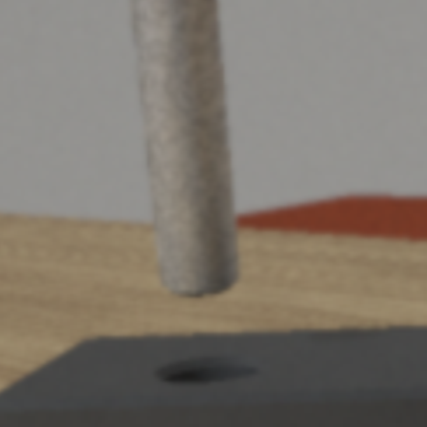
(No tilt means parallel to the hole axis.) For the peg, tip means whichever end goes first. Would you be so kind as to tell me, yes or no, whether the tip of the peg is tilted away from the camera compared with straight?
Yes
